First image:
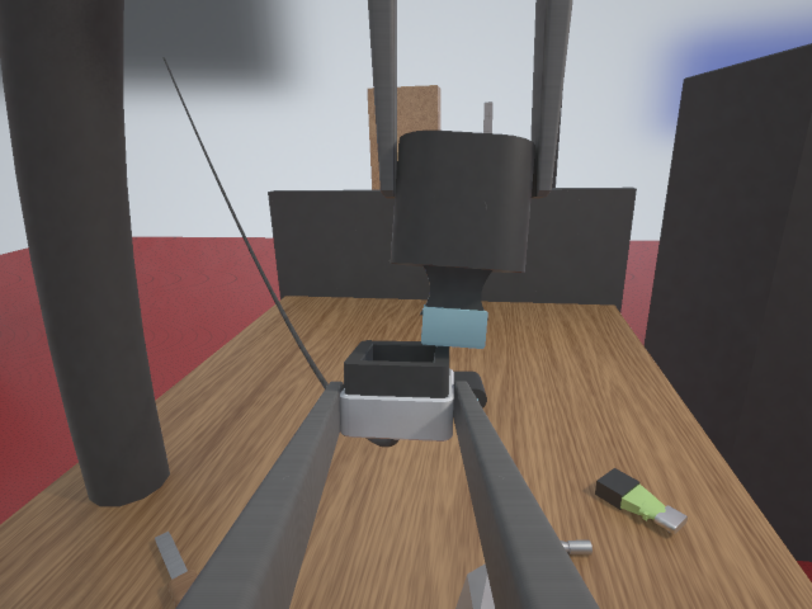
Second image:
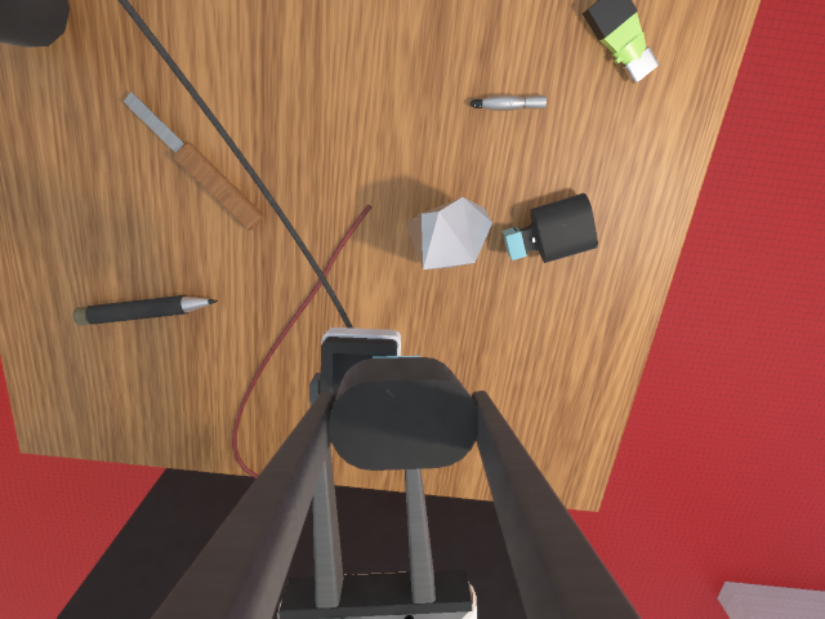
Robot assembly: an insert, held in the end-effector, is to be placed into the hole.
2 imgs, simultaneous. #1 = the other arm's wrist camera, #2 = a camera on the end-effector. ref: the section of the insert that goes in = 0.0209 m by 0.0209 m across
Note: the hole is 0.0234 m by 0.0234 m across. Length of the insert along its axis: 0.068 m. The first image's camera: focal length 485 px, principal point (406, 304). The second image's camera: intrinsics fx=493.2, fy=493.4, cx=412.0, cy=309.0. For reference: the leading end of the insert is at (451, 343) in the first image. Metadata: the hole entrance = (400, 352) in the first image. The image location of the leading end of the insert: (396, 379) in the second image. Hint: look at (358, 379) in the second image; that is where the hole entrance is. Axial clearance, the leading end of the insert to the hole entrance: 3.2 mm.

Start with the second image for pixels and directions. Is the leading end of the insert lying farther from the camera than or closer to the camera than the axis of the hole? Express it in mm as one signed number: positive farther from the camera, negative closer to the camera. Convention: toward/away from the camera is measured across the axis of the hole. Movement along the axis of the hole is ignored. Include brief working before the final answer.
The second image: tip at (396, 379), hole at (358, 379)
The first image: tip at (451, 343), hole at (400, 352)
Let g be the gap along the axis, d the offset away from the second image's camera, and s the offset to the right in the second image
s ≈ 16.7 mm
In the second image it looks -5.3 mm out along the axis: 0.33 g + 0.94 d - 0.11 s = -5.3
In the first image it looks 3.2 mm out along the axis: 0.97 g - 0.24 d - 0.06 s = 3.2
Solving: g = 3.1 mm, d = -4.8 mm
Answer: -4.8

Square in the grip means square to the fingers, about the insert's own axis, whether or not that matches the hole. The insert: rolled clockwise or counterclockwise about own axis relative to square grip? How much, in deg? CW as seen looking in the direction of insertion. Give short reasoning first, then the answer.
Across its tip, its midline runs from (374, 379) to (418, 378)
Square in the fingers, that would run from (374, 379) to (418, 378)
So it's rolled about 0°
Answer: 0°

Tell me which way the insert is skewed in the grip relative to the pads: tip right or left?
left

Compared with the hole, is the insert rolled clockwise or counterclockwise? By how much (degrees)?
3° counterclockwise

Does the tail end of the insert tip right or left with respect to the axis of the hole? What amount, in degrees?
2° right

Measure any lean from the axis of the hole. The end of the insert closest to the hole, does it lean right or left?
It leans left.

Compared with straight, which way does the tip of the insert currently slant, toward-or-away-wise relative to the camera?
Away from the camera

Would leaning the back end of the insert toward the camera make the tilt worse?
Yes
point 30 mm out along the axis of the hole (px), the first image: (401, 265)
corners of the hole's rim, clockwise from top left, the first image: (373, 343), (435, 345), (433, 362), (361, 360)
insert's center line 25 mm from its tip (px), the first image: (456, 270)
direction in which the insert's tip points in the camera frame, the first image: [-0.07, 1.00, 0.05]
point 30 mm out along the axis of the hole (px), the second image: (350, 404)
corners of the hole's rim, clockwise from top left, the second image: (332, 353), (385, 355), (383, 405), (331, 403)
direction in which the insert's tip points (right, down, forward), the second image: [-0.07, -0.07, 1.00]
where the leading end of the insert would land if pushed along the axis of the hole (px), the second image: (396, 376)
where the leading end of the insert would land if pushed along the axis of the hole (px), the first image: (450, 351)

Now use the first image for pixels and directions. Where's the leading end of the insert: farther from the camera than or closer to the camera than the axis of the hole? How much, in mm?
1.2 mm farther

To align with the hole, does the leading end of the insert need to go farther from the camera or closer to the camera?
closer
